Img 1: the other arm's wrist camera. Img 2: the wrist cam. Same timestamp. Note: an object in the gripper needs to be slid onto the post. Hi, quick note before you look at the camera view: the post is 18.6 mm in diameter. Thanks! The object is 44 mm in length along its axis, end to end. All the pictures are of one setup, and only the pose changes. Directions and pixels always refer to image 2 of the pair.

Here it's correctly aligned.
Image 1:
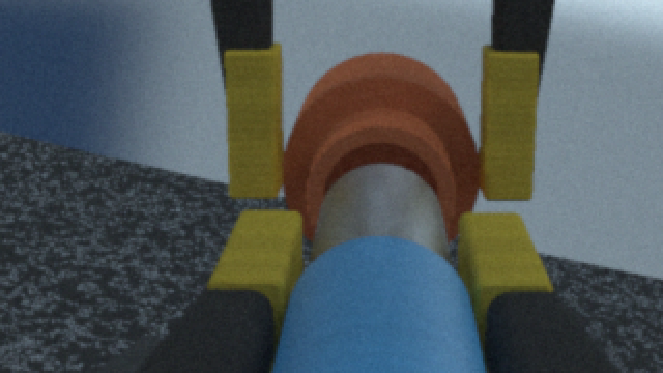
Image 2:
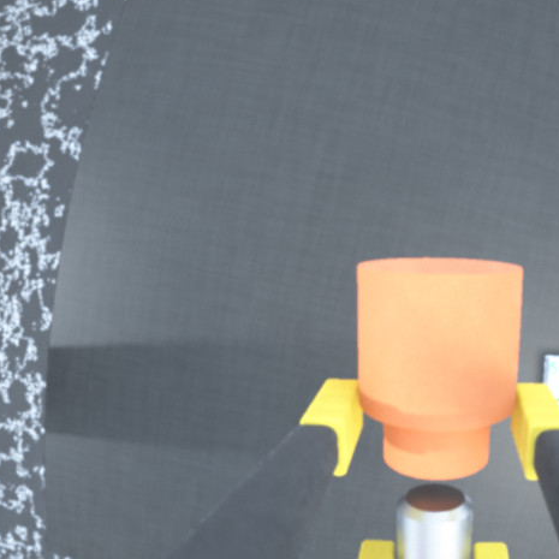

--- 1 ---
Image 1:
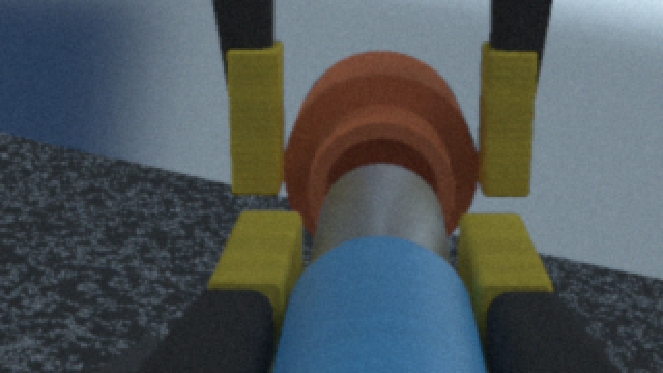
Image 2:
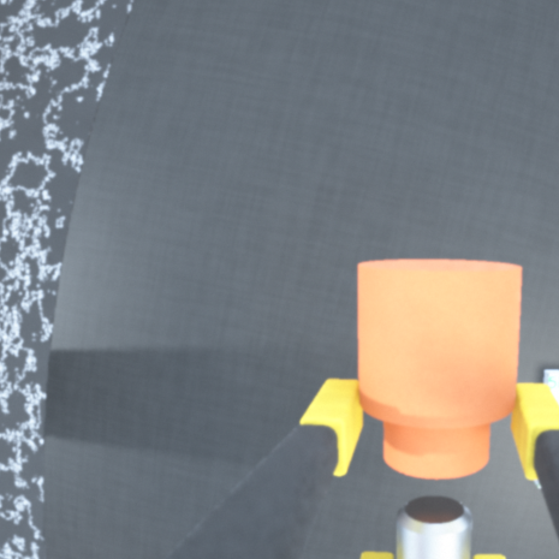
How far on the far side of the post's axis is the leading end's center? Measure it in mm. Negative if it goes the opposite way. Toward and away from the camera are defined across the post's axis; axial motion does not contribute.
0.0

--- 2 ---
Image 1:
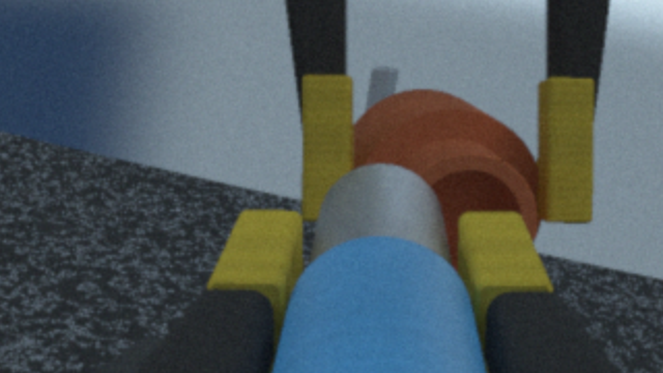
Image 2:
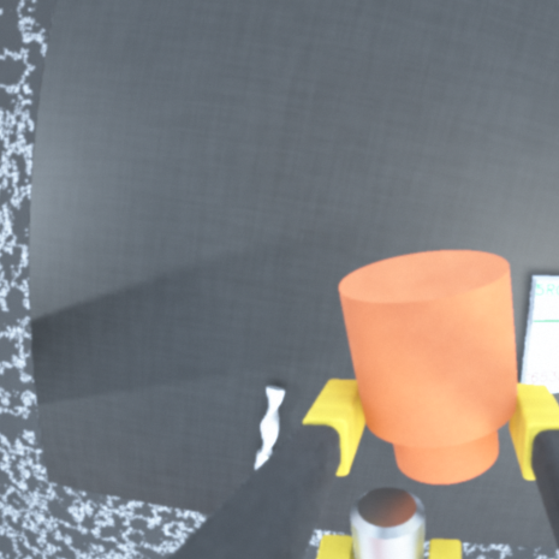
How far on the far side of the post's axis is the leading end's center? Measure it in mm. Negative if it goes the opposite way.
4.5

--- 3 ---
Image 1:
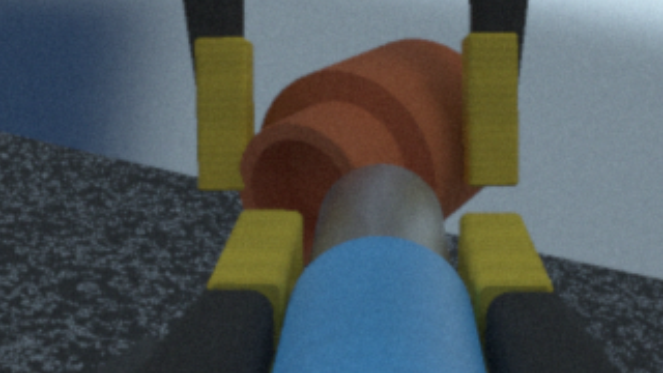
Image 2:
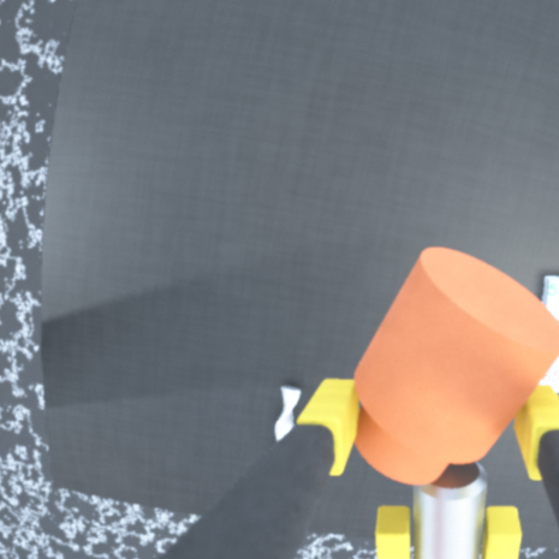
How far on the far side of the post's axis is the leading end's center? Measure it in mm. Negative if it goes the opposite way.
-1.2
